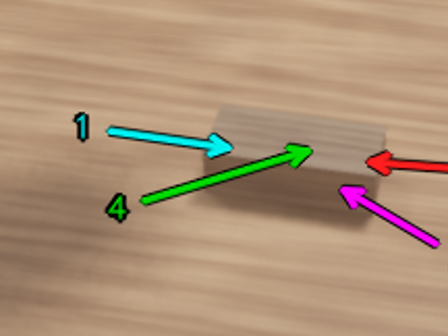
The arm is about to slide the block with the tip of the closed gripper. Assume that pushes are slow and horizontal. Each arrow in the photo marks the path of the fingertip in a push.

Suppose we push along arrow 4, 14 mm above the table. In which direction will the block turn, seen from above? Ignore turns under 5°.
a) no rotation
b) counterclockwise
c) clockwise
c
